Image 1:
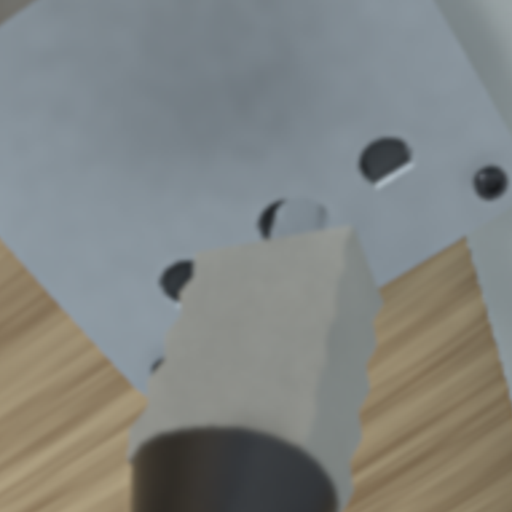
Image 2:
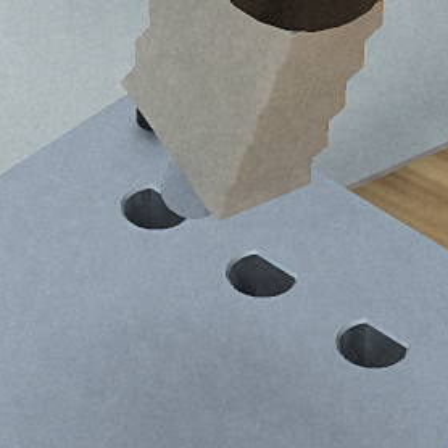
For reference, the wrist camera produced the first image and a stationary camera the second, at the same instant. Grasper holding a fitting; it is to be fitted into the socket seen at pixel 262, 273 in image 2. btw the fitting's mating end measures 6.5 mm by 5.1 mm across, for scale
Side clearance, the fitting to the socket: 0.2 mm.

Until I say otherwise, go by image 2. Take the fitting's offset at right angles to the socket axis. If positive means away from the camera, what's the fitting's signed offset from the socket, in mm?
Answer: -1 mm

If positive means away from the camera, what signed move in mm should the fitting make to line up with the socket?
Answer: +1 mm

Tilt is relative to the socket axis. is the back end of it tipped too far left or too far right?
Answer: right

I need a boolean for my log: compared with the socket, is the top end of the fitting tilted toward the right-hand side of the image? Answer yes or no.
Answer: yes

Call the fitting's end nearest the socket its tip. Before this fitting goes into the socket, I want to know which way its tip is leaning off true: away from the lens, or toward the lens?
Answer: Away from the lens

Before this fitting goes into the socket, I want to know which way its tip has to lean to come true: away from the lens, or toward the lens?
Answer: Toward the lens

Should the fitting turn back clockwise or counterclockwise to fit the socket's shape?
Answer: counterclockwise

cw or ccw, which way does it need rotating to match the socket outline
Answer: ccw
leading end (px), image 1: x=303, y=218
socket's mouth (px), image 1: x=285, y=225
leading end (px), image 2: x=190, y=193
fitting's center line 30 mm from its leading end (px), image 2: x=264, y=11
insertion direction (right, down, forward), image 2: [0.02, 0.69, 0.72]
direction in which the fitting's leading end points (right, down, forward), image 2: [-0.19, 0.47, 0.86]
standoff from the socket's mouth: 12 mm
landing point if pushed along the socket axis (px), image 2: x=189, y=281
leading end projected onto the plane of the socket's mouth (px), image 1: x=290, y=172
